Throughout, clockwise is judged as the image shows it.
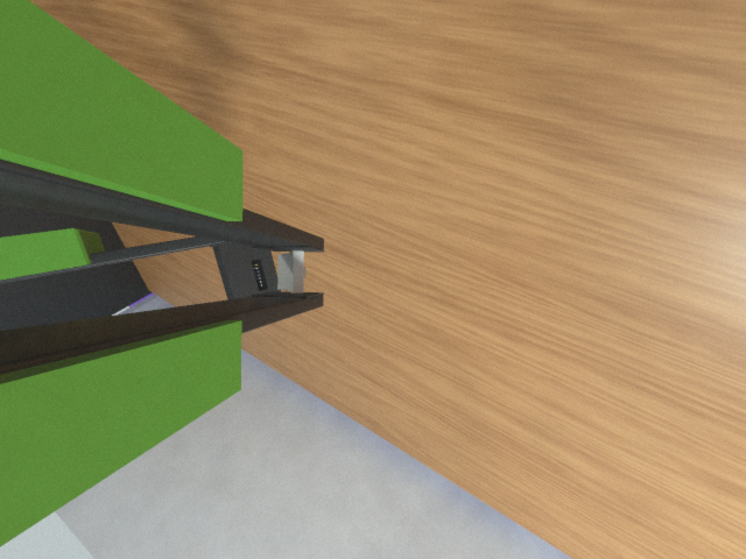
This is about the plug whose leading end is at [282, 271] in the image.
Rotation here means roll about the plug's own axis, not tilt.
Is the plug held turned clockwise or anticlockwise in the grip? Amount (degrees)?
0.0°
